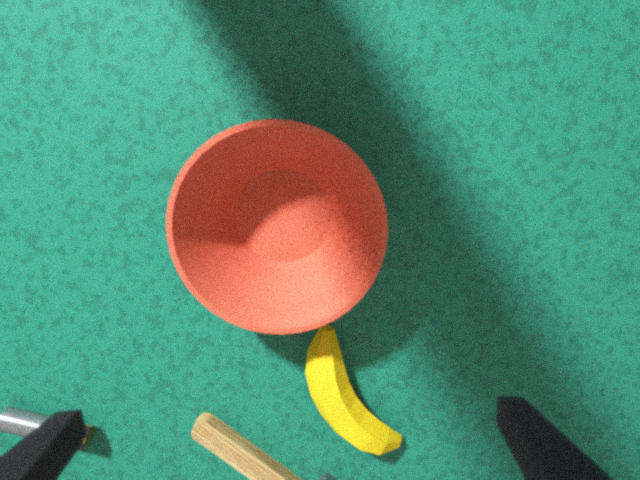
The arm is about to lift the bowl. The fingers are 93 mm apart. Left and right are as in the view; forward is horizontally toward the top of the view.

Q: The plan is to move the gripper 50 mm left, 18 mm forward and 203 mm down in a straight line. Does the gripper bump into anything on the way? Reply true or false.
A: false
